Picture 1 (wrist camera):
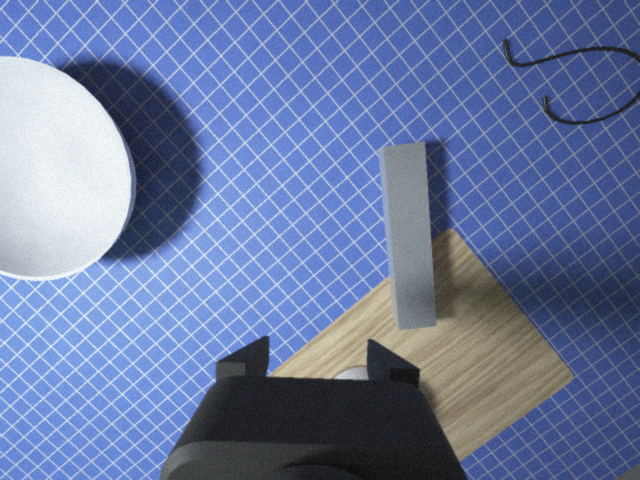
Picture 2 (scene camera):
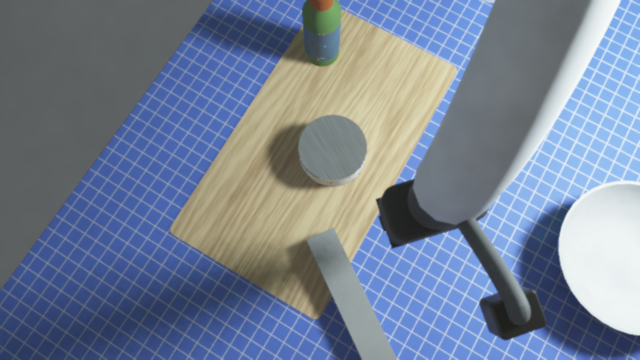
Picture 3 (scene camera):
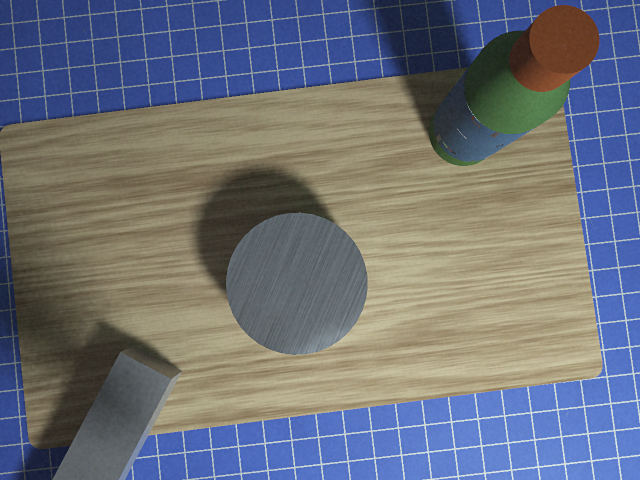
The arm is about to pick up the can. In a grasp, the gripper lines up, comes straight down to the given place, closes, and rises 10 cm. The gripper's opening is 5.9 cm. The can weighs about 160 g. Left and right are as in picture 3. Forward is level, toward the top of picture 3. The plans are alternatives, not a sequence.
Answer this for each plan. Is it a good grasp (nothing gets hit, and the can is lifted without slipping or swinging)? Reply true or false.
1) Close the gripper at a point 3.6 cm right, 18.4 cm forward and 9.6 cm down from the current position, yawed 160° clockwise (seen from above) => false
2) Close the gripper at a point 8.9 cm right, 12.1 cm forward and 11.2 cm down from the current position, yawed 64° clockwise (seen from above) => false
